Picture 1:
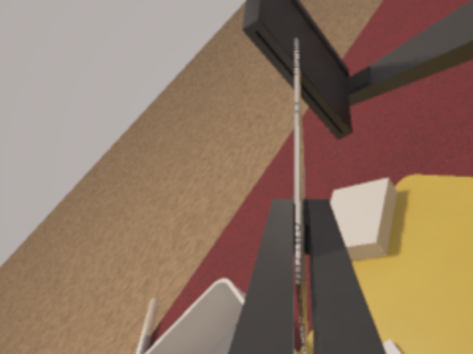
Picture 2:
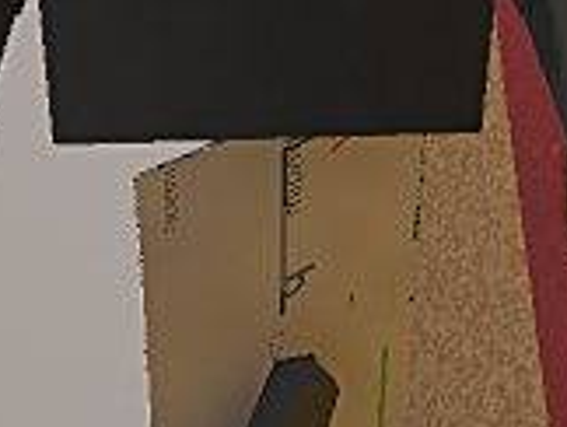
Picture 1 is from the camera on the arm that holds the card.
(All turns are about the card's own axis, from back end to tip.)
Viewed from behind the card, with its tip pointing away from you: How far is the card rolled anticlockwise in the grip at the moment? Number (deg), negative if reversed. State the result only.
3
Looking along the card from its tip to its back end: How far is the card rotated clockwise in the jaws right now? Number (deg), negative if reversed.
3
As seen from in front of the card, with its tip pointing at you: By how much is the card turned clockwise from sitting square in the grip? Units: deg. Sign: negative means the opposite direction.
3
